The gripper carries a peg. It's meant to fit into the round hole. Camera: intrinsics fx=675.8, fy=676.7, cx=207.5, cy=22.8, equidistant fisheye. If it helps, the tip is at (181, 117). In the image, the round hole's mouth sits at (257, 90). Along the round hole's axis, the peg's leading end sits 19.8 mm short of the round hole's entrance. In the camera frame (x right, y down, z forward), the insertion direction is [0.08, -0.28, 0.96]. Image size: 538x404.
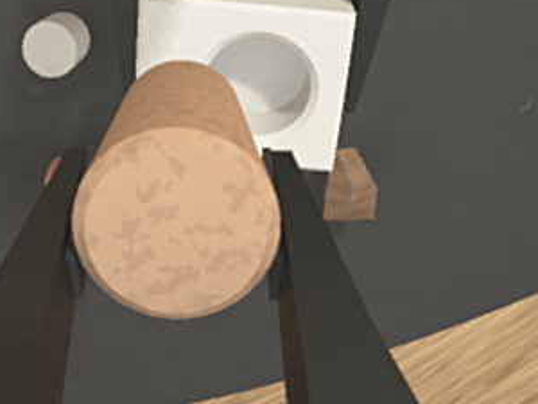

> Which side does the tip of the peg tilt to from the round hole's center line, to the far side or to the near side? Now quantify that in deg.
far side, 13°
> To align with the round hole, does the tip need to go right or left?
right
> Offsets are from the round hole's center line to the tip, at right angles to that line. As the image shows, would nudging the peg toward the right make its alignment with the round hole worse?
No
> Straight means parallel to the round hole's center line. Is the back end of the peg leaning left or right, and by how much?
Right, 4°
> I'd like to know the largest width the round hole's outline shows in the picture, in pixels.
108 px
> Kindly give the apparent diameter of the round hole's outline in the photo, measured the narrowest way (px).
100 px
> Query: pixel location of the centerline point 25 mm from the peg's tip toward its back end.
(180, 142)
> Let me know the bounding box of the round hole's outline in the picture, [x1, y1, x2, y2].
[203, 38, 311, 138]
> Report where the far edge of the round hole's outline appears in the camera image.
(248, 138)
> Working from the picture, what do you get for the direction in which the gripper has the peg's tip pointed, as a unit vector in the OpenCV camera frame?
[-0.03, -0.07, 1.00]
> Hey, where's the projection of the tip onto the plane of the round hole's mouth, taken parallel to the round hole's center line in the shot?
(190, 87)
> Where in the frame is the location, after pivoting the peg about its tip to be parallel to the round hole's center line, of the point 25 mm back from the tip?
(168, 165)
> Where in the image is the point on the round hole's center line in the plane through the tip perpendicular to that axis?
(256, 120)
